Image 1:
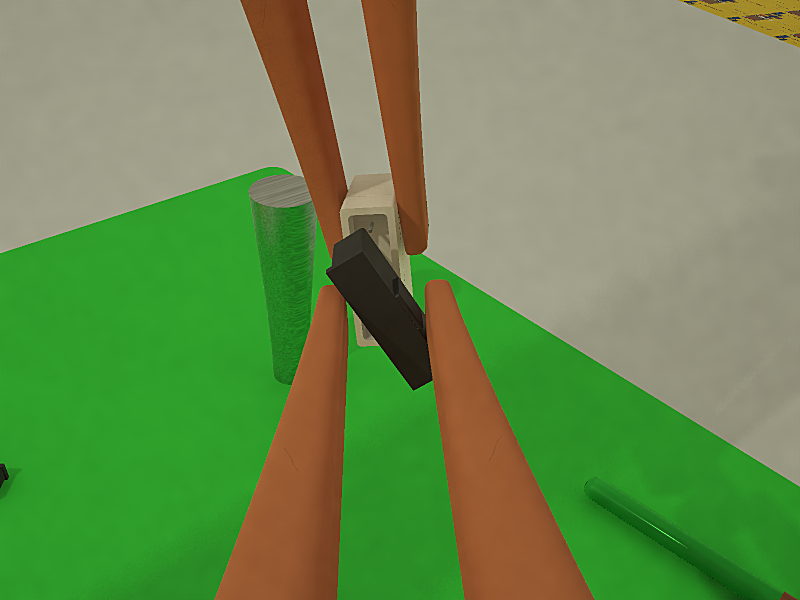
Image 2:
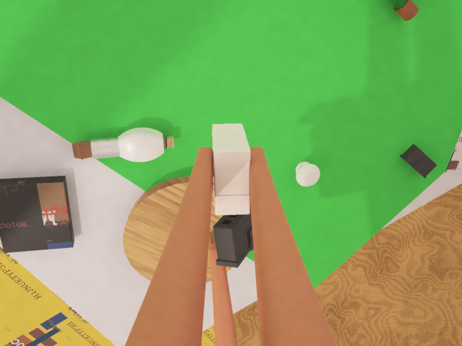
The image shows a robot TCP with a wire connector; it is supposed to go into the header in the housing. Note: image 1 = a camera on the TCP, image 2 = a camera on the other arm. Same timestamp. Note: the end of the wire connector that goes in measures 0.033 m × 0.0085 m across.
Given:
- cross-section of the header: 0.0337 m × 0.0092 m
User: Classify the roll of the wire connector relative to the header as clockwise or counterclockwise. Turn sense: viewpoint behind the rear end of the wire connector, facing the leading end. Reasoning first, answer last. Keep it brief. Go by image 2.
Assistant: Across its leading end, its midline runs from (229, 207) to (248, 209)
Matched to the header, that would run from (228, 210) to (249, 207)
So it's rolled about 27° counterclockwise
Answer: counterclockwise

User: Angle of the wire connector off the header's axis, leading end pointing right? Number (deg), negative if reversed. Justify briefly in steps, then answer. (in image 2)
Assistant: Leading end at (239, 208)
10 mm back along its center line: (242, 230)
If it were straight, that would be at (239, 230)
The difference has a component of 3.0 px right
At about 2.43 px/mm, that's 3.0 / 2.43 = 1.2 mm
Its rear end leans asin(1.2 / 10) = 7° that way, so its leading end points left
Answer: -7

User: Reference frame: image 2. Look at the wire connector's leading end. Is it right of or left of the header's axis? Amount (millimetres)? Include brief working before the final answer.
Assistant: Leading end at (239, 208), header at (230, 194)
Gap along the axis ≈ 6.4 mm
Pushed straight in, it lands at (239, 193)
Its miss has a component of 9.2 px right
Scale that way ≈ 2.51 px/mm
Offset = 9.2 / 2.51 = 3.7 mm
Answer: right, 3.7 mm

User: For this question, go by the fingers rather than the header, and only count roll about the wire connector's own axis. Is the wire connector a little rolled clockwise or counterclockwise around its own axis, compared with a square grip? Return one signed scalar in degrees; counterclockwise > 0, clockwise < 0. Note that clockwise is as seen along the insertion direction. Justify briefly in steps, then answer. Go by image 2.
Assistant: Across its leading end, its midline runs from (229, 207) to (248, 209)
Square in the fingers, that would run from (228, 210) to (249, 206)
So it's rolled about 30° counterclockwise
Answer: 30

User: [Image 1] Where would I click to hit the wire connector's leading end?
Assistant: (387, 291)

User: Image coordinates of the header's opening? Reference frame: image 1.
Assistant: (374, 279)

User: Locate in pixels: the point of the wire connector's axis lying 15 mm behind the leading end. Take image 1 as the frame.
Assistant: (388, 321)

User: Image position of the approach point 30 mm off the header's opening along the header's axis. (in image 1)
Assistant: (358, 345)

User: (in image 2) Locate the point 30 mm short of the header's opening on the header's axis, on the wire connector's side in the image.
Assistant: (230, 259)

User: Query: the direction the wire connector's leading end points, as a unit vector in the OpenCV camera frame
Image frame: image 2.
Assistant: [-0.13, -0.93, -0.34]

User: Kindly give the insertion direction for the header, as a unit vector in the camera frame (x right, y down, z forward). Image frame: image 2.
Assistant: [-0.01, -0.93, -0.36]

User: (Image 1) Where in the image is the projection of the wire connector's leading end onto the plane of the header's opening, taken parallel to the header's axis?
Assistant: (389, 278)

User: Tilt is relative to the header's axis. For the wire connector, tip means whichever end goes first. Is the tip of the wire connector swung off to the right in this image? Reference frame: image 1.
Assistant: No.

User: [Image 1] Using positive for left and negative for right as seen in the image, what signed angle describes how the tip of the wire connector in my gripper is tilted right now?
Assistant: 6°
